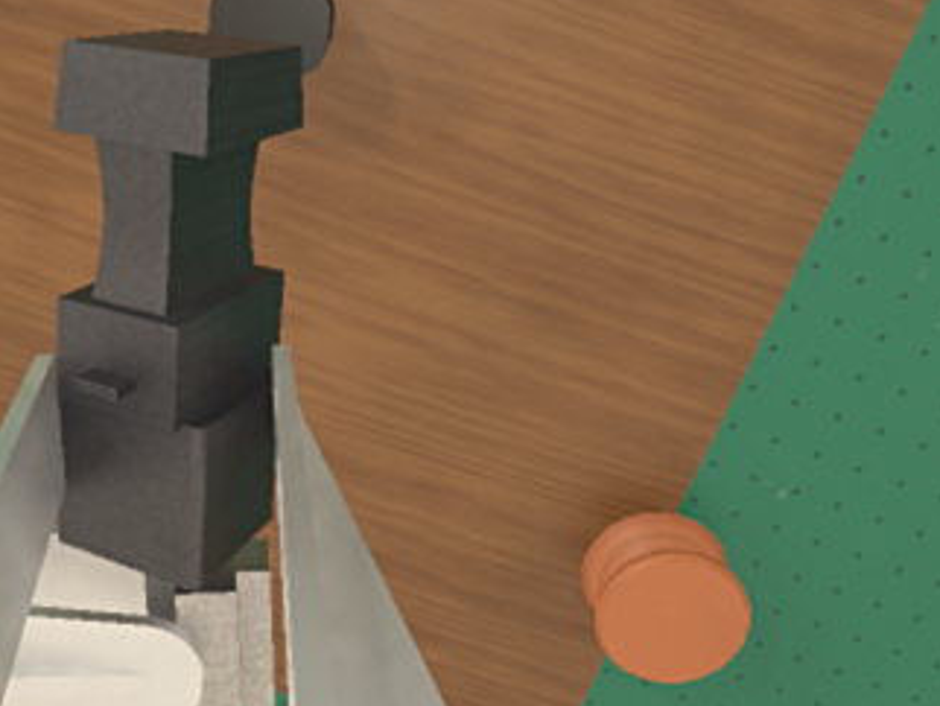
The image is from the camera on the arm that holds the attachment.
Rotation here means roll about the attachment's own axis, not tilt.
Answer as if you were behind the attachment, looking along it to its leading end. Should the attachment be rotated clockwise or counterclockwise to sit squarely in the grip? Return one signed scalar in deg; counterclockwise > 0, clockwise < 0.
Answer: +28.9

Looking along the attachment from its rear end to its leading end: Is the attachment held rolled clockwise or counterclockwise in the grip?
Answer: clockwise

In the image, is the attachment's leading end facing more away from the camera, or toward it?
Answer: away

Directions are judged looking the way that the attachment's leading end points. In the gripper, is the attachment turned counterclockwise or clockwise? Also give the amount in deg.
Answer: 28.9° clockwise
